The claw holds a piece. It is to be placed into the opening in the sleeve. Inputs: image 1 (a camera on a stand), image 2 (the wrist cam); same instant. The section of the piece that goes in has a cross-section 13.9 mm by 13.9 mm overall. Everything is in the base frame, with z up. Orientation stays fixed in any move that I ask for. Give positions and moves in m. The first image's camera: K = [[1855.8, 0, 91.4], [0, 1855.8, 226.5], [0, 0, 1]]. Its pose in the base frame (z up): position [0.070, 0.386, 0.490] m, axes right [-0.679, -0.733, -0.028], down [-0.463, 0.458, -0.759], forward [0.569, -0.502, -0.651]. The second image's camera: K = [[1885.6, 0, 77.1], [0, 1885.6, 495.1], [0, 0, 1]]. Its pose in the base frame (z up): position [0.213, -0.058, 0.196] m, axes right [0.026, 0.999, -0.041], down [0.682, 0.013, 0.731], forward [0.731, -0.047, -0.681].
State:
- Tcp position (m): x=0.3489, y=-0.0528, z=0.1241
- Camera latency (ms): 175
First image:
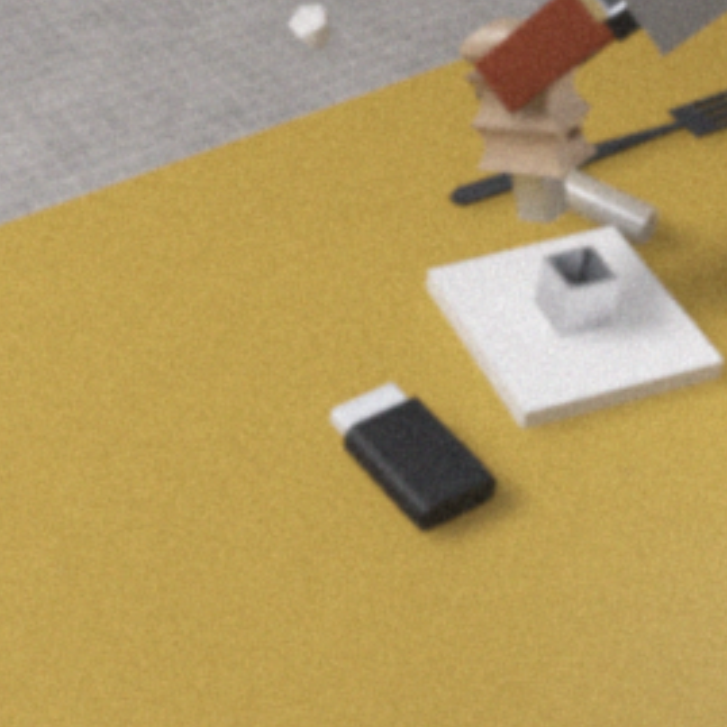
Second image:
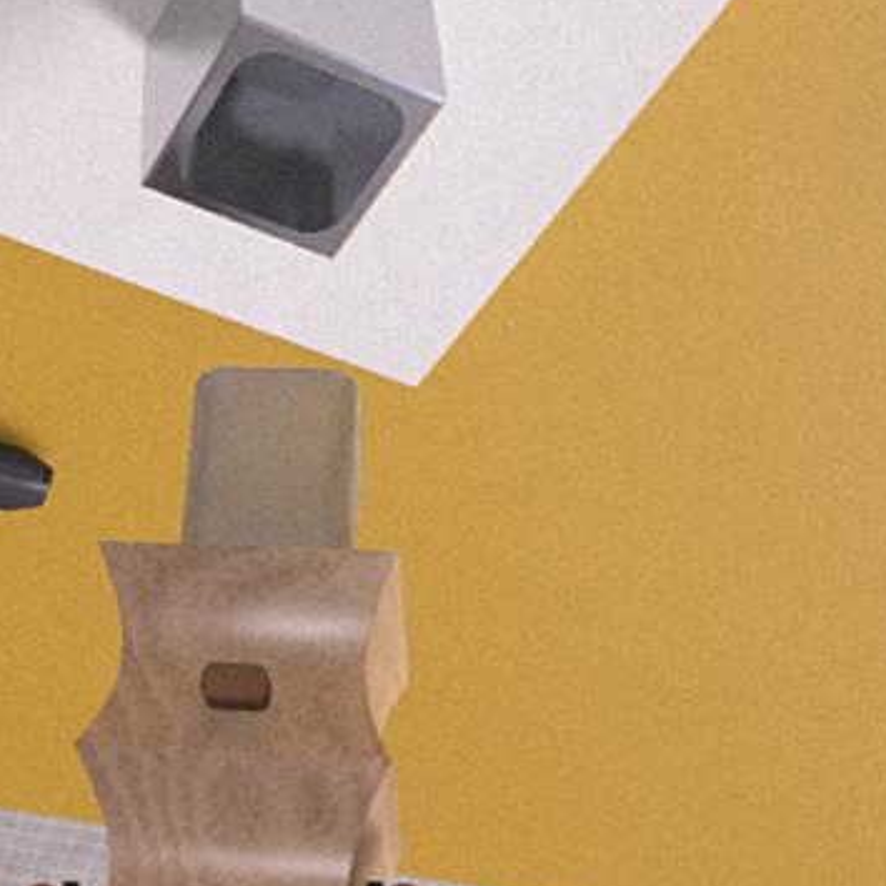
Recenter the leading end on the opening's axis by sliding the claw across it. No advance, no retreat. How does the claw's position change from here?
x=-0.0176, y=0.0003, z=0.0000
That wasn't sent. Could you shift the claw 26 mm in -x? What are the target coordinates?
x=0.3229, y=-0.0528, z=0.1241
